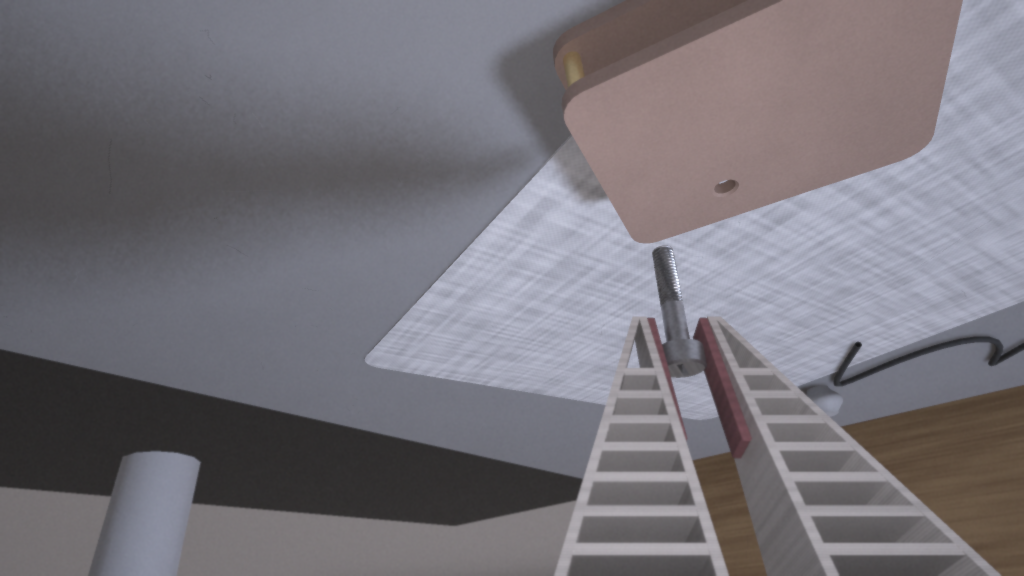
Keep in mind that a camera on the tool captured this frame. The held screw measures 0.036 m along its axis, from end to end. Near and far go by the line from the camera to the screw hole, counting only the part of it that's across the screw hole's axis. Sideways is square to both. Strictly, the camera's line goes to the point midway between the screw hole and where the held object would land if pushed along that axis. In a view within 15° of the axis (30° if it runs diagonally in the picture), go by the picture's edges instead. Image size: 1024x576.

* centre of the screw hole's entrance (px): (725,188)
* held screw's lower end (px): (662,251)
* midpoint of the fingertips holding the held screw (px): (673,326)
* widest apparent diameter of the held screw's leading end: 22 px
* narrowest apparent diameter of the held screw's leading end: 11 px
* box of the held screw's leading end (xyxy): [651, 245, 673, 256]
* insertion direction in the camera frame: [-0.07, -0.85, 0.52]
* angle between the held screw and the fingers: 17°
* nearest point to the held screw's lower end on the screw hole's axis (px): (750,257)
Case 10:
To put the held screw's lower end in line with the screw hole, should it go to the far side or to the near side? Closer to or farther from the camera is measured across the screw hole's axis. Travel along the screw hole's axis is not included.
far side
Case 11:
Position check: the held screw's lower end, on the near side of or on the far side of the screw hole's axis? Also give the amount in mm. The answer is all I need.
near side, 17.3 mm
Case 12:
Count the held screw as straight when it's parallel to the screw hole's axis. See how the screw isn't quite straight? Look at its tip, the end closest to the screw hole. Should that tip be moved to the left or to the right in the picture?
Left
